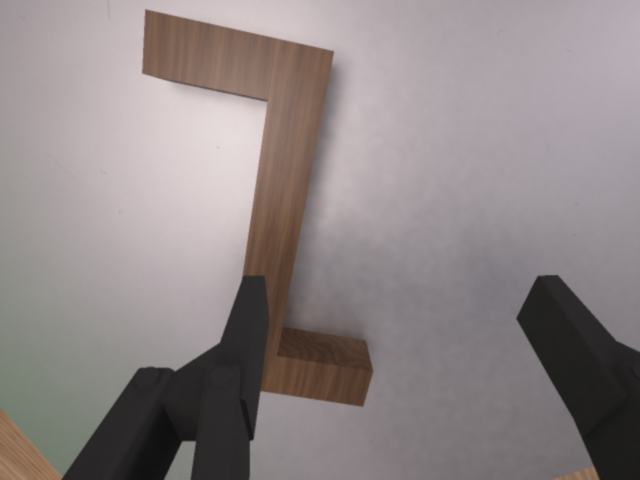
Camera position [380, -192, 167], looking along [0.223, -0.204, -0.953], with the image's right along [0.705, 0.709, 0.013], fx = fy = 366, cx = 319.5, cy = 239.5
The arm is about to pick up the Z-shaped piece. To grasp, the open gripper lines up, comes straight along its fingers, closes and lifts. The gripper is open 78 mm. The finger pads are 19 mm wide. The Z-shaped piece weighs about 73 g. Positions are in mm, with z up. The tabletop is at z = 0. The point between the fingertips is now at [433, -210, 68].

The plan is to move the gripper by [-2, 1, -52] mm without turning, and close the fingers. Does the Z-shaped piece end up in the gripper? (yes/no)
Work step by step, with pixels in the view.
Open fingertips: [280, 239] and [459, 239]
Their height above the table: 16 mm
Way in: a finger hits the Z-shaped piece at [265, 276].
Answer: no
